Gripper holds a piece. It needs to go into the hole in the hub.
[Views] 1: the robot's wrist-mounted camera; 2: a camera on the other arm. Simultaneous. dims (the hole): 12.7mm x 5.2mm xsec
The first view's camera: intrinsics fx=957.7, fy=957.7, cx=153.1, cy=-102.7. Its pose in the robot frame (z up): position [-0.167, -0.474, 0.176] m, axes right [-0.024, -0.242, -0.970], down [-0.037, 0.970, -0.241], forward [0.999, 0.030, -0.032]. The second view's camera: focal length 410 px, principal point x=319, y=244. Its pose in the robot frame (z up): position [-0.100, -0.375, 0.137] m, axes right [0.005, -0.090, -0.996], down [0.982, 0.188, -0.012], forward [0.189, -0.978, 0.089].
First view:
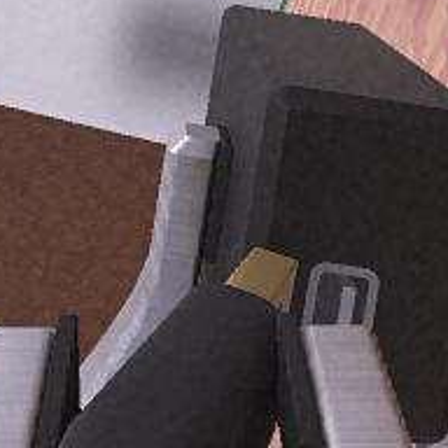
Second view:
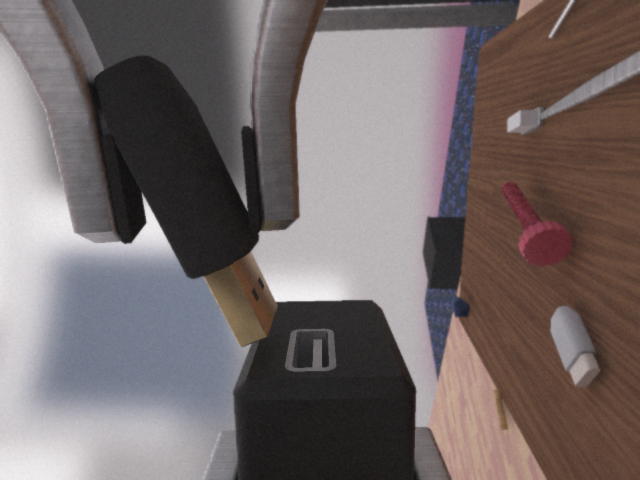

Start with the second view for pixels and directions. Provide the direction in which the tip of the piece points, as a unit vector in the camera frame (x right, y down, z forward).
[0.40, 0.89, 0.20]
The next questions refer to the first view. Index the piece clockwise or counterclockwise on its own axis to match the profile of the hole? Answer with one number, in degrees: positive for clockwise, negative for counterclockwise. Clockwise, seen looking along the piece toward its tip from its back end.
-2
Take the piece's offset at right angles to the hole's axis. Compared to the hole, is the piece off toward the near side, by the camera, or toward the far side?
Toward the near side, 6.1 mm.
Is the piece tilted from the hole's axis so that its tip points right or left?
right
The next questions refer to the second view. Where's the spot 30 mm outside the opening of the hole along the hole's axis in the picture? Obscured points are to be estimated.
x=306, y=145
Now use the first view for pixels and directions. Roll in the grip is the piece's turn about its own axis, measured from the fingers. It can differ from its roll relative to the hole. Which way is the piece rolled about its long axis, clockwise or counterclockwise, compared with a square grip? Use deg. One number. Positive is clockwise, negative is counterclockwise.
12
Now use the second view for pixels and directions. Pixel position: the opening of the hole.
x=311, y=347
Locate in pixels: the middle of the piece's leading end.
x=261, y=325
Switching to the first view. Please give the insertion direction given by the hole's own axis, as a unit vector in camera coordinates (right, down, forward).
[-0.01, -0.03, 1.00]
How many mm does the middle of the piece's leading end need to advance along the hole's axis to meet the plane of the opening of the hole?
2.7 mm
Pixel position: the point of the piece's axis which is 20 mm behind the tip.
x=198, y=410
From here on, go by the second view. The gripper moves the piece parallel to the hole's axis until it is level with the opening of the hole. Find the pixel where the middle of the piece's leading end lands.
x=261, y=341
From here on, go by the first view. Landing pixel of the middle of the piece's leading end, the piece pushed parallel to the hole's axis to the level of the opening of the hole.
x=262, y=298
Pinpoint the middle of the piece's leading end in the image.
x=265, y=310
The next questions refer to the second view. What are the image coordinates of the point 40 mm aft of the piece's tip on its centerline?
x=136, y=79
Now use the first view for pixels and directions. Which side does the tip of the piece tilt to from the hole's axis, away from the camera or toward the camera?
away
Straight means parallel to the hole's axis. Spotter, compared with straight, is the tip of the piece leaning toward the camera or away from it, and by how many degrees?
Away from the camera, 10°
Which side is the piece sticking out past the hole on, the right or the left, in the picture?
left
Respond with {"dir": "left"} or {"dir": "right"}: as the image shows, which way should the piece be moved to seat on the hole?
{"dir": "right"}
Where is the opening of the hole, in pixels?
x=335, y=335
